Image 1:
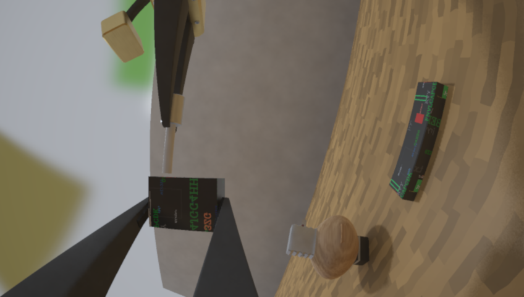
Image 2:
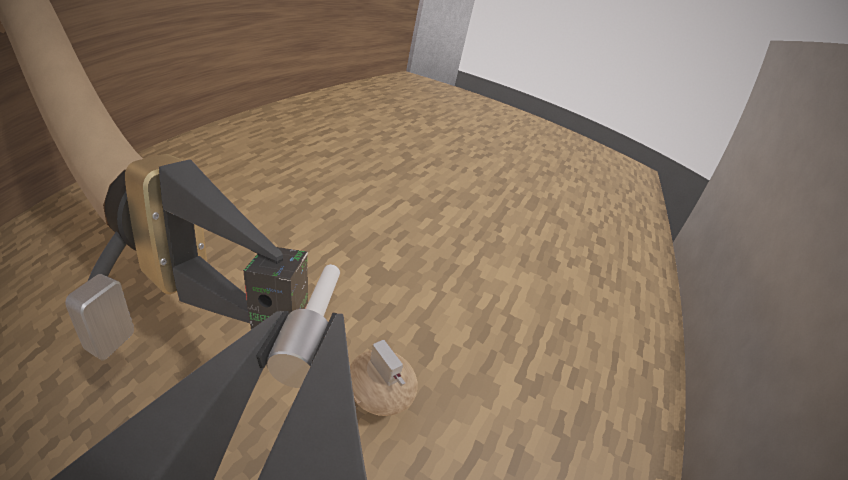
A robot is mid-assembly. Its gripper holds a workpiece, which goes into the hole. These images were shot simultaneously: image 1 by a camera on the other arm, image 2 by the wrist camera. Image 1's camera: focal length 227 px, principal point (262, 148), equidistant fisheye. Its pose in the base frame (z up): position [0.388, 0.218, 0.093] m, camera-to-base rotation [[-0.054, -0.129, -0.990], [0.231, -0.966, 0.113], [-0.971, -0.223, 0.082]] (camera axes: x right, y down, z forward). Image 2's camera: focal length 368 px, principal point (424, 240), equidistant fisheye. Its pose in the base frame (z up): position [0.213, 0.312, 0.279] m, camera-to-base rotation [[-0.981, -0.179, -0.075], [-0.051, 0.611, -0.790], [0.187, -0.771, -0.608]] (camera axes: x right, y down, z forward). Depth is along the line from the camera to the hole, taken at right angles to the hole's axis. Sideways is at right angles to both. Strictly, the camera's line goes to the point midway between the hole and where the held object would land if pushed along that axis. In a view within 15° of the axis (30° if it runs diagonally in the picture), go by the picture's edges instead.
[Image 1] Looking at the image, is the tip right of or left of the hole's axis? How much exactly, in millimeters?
left, 8.7 mm

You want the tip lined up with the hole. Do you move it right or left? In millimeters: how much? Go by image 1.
right, 8.7 mm

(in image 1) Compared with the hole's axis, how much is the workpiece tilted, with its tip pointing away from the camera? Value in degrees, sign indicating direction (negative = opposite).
1

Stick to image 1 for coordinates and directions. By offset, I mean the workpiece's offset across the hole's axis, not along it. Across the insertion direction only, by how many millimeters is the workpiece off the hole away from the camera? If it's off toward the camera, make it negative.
+39.9 mm

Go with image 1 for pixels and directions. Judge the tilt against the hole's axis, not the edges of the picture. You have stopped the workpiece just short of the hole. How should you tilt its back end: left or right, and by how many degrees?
Left, 2°

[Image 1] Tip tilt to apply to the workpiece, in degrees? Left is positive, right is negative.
-2°

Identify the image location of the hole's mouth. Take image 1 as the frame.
(180, 177)

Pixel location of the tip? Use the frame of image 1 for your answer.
(167, 173)

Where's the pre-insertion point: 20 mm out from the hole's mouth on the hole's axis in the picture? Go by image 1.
(181, 141)

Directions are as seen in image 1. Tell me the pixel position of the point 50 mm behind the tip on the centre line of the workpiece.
(173, 106)

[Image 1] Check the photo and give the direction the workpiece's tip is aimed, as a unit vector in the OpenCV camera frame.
[-0.05, 0.99, -0.12]

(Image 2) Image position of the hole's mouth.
(265, 300)

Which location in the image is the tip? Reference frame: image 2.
(331, 271)

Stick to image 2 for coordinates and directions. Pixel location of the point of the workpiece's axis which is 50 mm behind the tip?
(297, 355)

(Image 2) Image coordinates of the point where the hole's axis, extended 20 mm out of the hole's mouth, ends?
(249, 326)

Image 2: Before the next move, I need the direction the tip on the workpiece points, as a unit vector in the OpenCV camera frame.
[0.02, -0.46, 0.89]

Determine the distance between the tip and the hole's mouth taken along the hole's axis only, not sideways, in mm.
2.4 mm

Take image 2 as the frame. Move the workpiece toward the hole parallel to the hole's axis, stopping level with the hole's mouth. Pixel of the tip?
(333, 269)

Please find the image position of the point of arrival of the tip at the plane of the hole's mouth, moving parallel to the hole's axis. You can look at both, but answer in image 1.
(166, 176)

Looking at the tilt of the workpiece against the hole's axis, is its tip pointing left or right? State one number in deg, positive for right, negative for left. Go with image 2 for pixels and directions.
-1

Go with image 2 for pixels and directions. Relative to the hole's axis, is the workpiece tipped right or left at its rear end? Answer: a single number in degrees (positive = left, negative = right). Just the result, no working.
-1

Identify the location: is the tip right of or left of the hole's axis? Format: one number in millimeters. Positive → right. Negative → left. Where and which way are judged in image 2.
19.6

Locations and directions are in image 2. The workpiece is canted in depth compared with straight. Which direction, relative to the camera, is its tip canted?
Toward the camera
